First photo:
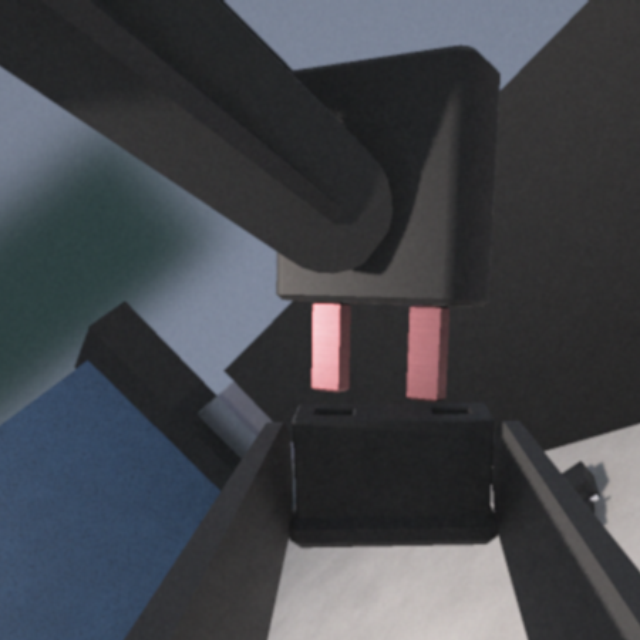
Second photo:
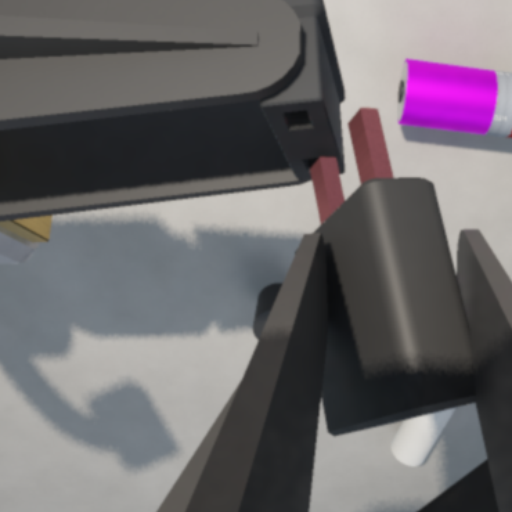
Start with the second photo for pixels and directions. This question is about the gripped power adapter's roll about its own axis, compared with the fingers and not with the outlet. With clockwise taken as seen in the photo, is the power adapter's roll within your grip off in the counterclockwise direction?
No
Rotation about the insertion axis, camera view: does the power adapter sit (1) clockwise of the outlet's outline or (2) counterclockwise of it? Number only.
1
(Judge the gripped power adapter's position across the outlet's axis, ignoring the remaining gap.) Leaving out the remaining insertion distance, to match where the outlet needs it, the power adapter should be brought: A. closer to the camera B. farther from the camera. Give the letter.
B
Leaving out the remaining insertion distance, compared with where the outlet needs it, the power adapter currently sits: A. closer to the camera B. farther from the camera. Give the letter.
A
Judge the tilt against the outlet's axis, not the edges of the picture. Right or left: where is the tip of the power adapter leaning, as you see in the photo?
left
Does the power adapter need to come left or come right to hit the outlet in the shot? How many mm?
Left, 7 mm
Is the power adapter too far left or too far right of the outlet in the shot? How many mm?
Right, 7 mm
